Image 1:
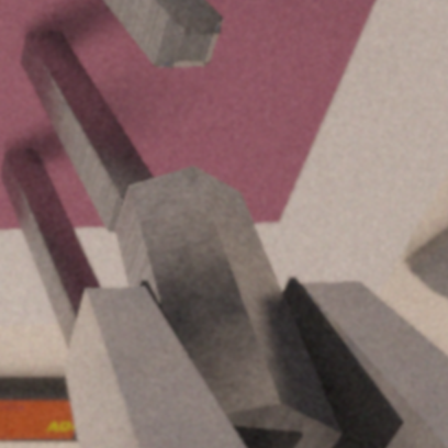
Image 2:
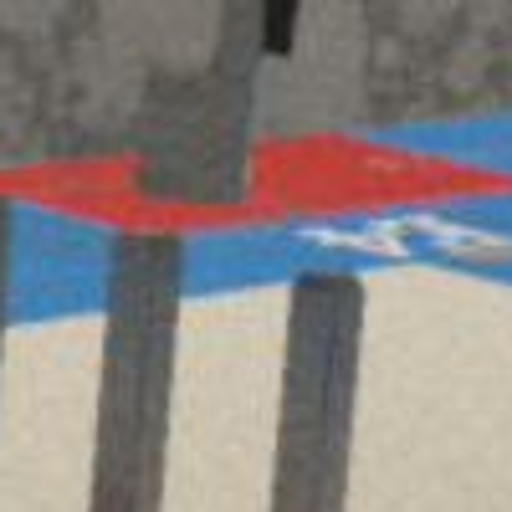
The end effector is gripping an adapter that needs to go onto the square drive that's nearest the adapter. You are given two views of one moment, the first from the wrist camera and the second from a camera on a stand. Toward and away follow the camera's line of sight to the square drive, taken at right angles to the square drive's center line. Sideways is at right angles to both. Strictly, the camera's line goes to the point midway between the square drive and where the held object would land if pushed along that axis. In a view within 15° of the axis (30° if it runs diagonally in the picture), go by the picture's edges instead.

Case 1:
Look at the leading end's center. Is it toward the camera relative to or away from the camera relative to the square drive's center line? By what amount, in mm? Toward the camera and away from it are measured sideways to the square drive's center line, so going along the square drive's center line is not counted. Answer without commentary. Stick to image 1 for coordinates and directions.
Toward, 4.0 mm

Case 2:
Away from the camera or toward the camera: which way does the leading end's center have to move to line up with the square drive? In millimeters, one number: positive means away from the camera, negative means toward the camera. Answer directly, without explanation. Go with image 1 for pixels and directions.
+4.0
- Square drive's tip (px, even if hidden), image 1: (140, 220)
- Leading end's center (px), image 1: (175, 209)
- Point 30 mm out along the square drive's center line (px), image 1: (251, 412)
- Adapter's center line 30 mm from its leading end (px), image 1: (246, 430)
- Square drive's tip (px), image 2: (149, 232)
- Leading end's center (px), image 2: (188, 200)
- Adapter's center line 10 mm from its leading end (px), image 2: (197, 114)
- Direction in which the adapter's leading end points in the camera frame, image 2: [-0.11, 0.99, 0.01]
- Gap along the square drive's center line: 4.9 mm
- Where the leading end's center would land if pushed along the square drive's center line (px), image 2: (184, 242)
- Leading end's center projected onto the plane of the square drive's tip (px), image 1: (159, 185)

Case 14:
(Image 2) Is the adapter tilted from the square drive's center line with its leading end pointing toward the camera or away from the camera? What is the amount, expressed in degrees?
Toward, 10 degrees

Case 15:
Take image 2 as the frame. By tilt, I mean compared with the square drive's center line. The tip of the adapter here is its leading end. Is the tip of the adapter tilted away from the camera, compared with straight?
No
